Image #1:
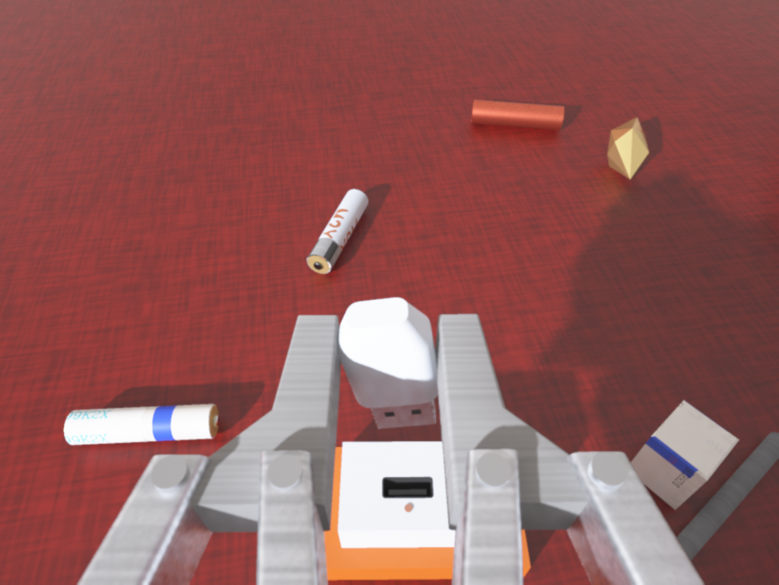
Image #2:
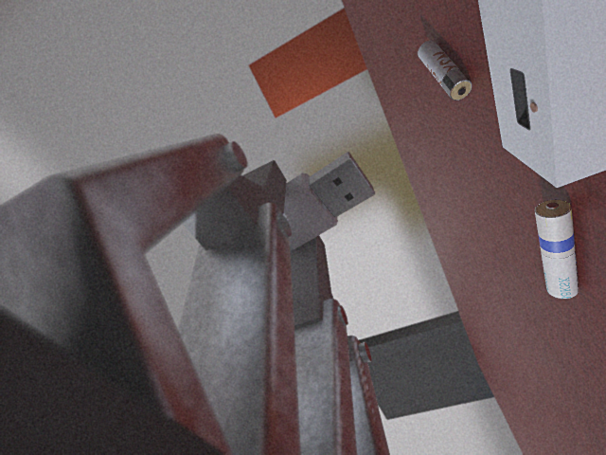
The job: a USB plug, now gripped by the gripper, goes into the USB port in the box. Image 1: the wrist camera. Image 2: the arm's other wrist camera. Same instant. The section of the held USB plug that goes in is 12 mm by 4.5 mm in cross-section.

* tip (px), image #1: (406, 417)
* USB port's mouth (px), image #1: (407, 487)
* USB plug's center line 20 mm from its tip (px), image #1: (391, 362)
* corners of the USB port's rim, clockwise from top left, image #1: (383, 478), (431, 477), (432, 497), (383, 497)
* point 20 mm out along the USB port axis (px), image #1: (409, 453)
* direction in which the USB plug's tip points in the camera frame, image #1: [0.16, 0.66, 0.74]
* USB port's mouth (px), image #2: (520, 99)
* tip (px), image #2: (362, 172)
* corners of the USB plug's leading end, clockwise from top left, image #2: (348, 150), (372, 186), (376, 194), (350, 158)
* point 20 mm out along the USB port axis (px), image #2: (425, 141)
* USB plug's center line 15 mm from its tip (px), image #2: (312, 203)
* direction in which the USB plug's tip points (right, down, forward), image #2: [0.80, -0.48, -0.36]
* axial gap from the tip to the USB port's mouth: 36 mm
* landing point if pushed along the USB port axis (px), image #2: (519, 103)
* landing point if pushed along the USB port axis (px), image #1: (403, 485)
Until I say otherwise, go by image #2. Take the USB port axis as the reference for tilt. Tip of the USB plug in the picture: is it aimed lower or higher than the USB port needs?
higher
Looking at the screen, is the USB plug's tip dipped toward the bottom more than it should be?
No
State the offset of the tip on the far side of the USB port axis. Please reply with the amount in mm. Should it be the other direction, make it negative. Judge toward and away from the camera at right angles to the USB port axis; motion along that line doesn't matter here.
1
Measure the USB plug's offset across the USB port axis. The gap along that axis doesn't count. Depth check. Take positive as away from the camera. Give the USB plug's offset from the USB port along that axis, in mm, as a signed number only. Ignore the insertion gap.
+1
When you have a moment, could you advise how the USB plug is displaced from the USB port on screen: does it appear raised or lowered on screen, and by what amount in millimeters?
Lowered, 1 mm
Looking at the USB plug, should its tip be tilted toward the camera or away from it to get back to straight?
away
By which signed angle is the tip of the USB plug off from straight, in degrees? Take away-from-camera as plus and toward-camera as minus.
-4.6°
